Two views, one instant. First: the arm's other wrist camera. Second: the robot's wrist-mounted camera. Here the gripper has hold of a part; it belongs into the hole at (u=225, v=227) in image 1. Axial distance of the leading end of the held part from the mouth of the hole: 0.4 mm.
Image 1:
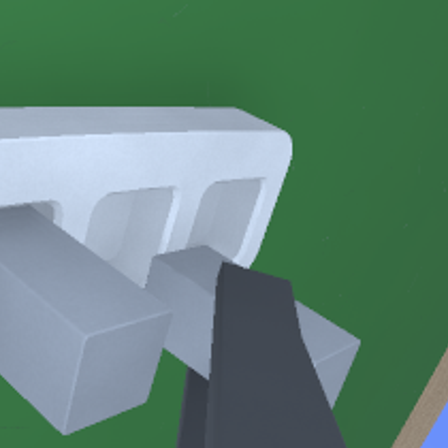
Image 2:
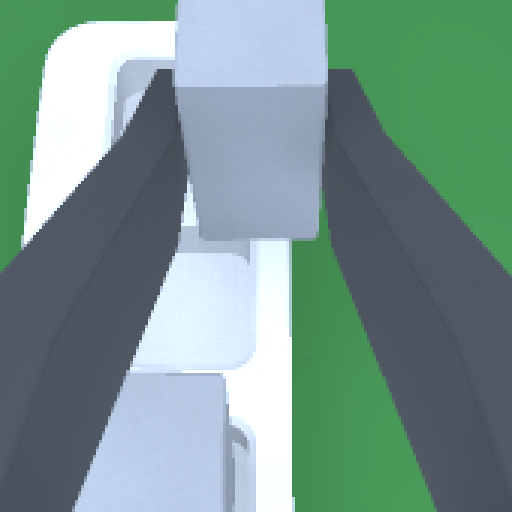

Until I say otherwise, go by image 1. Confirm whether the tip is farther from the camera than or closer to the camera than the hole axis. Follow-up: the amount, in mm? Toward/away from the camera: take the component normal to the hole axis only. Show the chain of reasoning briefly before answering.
Image 1: tip at (170, 284), hole at (225, 227)
Image 2: tip at (258, 187), hole at (181, 111)
Let g be the gap along the axis, d the offset away from image 1's camera, and s the offset downward in image 1
s ≈ 21.0 mm
In image 1 it looks -4.3 mm out along the axis: 0.86 g + 0.51 d - 0.03 s = -4.3
In image 2 it looks 12.3 mm across the axis (right is positive): 0.6 d + 0.8 s = 12.3
Solving: g = 0.2 mm, d = -7.5 mm
Answer: closer, 7.5 mm
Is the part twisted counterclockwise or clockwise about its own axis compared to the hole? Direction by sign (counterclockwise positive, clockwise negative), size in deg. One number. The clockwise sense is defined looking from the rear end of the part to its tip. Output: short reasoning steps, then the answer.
Across its tip, its midline runs from (161, 318) to (180, 249)
Matched to the hole, that would run from (161, 318) to (180, 249)
So it's rolled about 0°
Answer: 0
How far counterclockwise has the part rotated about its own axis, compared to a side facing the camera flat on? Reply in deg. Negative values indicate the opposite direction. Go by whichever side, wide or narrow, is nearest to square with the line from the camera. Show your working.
Across its tip, its midline runs from (161, 318) to (180, 249)
Square to the camera, that would run from (148, 318) to (193, 251)
So it's rolled about 32° counterclockwise
Answer: 32
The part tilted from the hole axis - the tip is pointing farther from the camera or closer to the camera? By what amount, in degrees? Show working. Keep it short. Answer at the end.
If it were straight, the part would be seen about 58° from end-on
It's seen about 57° from end-on
Its rear end leans 58 - 57 = 1° closer to the camera, so its tip points farther from the camera
Answer: farther, 1°
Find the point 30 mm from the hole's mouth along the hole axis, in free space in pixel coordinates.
(310, 280)
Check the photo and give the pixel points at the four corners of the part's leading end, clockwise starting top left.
(152, 255), (207, 243), (187, 310), (133, 327)
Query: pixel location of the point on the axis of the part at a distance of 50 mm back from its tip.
(320, 385)
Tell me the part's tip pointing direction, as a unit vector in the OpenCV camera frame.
[-0.75, -0.48, 0.46]
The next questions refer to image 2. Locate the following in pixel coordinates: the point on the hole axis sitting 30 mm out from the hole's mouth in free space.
(170, 18)
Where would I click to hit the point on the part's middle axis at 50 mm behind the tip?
(250, 27)
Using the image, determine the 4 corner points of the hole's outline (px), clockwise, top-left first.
(118, 54), (251, 54), (250, 172), (108, 171)
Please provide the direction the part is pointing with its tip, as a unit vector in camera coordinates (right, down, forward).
[0.03, 0.53, 0.84]
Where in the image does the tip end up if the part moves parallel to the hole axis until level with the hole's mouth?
(258, 188)
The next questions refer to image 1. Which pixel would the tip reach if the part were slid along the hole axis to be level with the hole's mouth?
(169, 284)
